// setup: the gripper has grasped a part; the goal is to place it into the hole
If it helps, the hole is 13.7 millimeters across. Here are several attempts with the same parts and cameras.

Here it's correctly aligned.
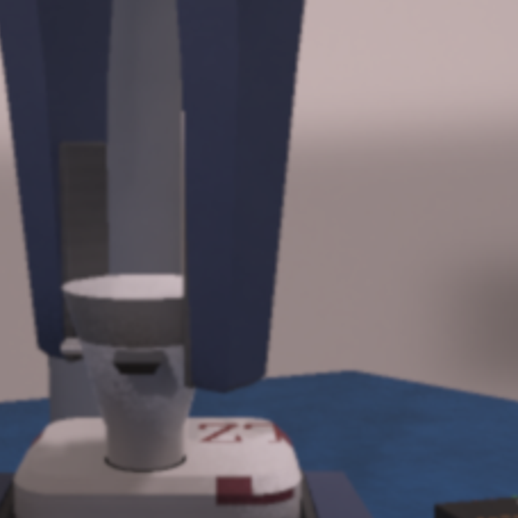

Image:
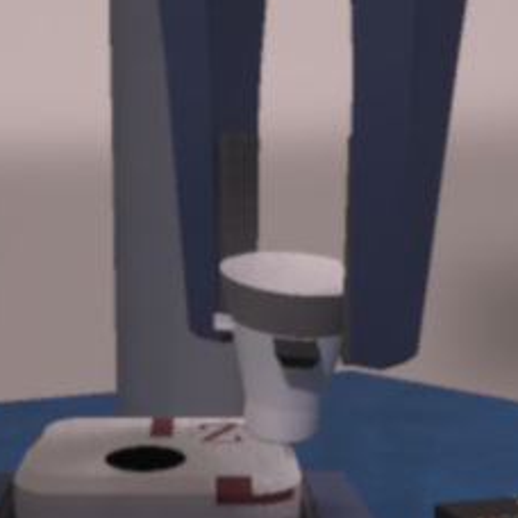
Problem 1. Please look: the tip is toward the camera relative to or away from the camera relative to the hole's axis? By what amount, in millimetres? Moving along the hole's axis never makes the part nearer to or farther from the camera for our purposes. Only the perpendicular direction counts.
12.8 mm away
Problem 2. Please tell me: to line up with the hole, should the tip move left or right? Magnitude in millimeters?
23.2 mm left
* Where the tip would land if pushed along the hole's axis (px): (279, 435)
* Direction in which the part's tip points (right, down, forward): [-0.07, 0.94, 0.35]

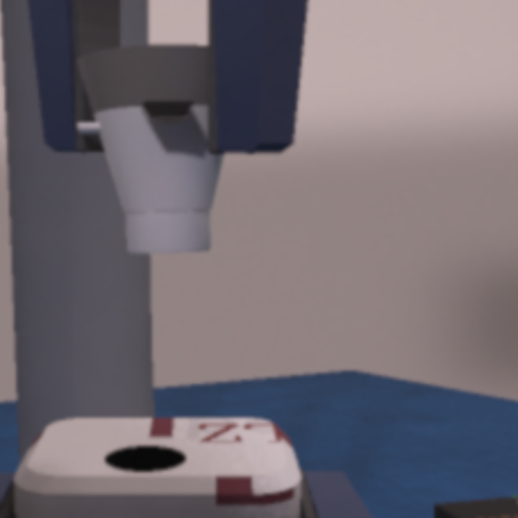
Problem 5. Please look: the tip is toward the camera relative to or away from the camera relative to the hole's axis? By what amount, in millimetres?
3.5 mm toward
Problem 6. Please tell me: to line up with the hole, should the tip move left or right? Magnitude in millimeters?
4.2 mm left
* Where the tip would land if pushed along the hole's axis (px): (170, 464)
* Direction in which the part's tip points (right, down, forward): [0.03, 0.99, 0.13]

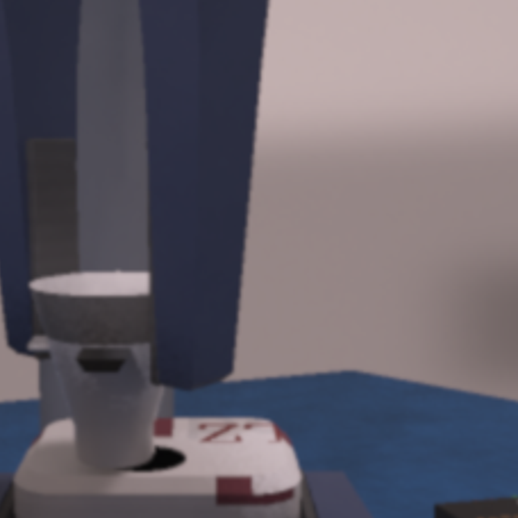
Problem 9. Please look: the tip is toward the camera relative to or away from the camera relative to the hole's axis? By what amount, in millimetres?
0.4 mm toward
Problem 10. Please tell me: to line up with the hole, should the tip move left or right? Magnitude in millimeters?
5.1 mm right
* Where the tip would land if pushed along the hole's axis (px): (114, 459)
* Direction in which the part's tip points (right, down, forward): [0.00, 0.98, 0.21]

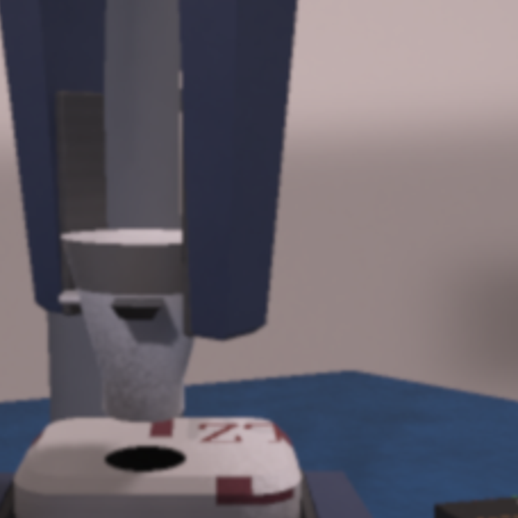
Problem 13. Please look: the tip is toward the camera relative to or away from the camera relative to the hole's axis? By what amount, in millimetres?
0.2 mm toward
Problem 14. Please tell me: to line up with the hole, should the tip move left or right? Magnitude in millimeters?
0.2 mm right
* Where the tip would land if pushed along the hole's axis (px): (144, 458)
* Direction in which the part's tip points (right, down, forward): [-0.01, 0.98, 0.20]

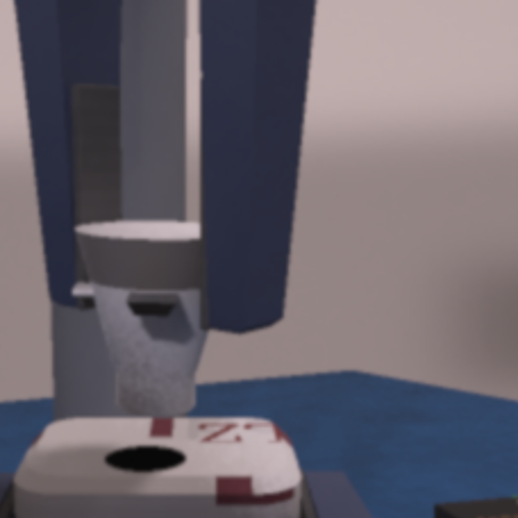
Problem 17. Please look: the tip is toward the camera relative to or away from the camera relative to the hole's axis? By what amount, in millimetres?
0.3 mm toward
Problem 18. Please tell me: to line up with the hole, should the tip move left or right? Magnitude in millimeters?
1.7 mm left
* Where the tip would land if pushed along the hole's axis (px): (156, 458)
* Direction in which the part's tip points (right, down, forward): [-0.02, 0.97, 0.23]

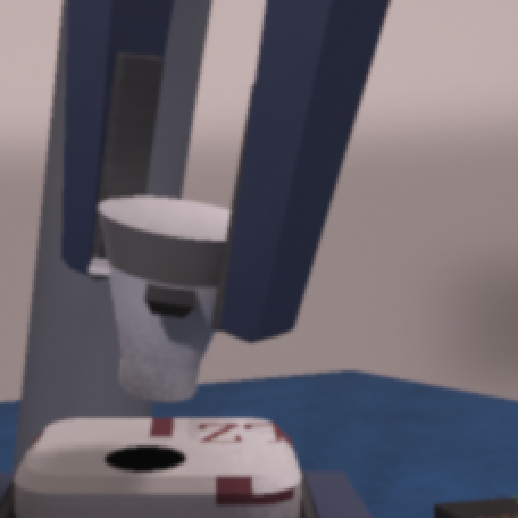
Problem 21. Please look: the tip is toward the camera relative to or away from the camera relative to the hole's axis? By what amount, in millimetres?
2.0 mm away
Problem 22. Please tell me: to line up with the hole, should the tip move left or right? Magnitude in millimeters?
2.1 mm left
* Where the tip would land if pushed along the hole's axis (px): (157, 454)
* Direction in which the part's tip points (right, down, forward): [-0.15, 0.93, 0.35]

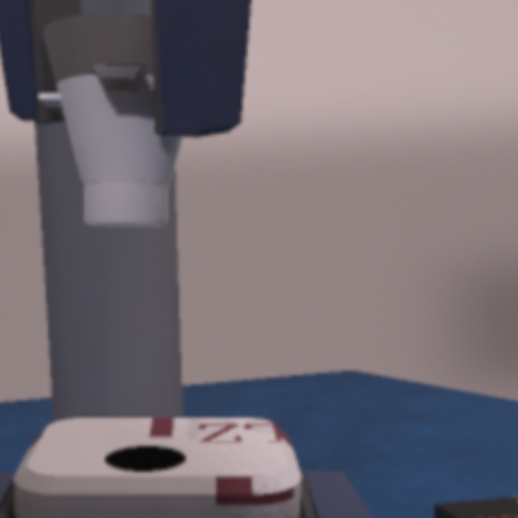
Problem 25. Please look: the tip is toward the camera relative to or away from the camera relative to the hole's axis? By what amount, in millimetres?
1.5 mm toward
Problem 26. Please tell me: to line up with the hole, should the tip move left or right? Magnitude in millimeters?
2.6 mm right
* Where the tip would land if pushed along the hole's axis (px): (129, 461)
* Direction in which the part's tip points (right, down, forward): [-0.01, 1.00, 0.07]
